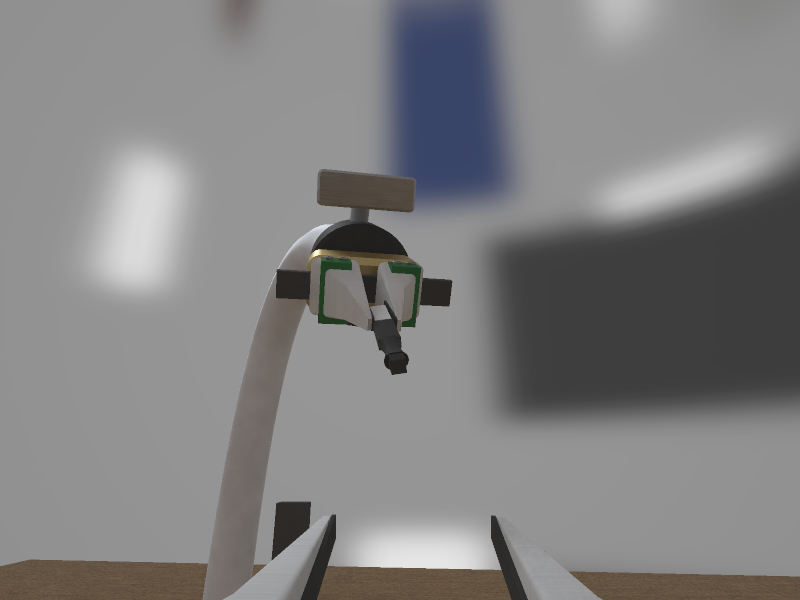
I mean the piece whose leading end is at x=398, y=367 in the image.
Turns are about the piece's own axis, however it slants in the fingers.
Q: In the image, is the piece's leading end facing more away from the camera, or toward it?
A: toward

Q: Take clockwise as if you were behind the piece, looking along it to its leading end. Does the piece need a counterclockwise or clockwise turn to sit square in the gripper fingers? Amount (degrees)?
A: 11 degrees counterclockwise

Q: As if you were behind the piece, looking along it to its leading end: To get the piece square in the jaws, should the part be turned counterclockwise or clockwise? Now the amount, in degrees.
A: 11 degrees counterclockwise

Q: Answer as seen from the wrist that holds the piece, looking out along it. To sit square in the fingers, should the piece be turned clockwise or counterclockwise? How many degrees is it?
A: 11 degrees counterclockwise
